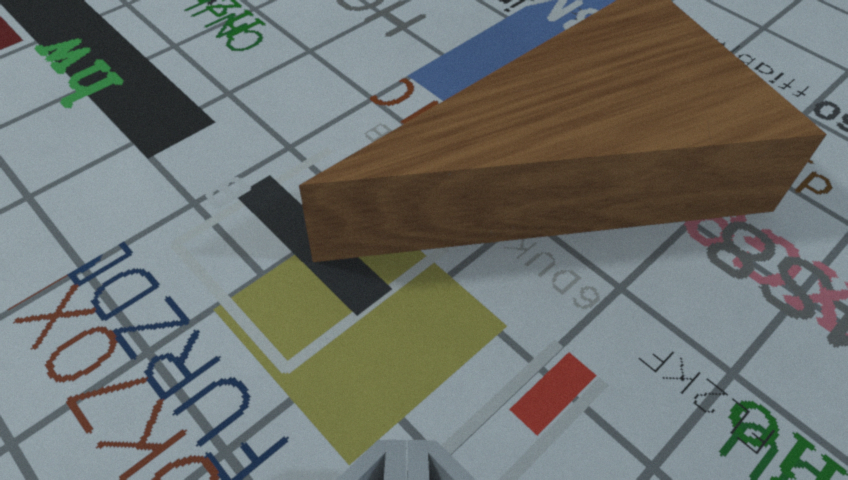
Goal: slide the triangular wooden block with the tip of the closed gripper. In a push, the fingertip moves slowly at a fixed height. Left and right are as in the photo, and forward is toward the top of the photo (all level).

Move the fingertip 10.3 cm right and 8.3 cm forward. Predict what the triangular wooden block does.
It slides, and turns counterclockwise by about 10° (seen from above).
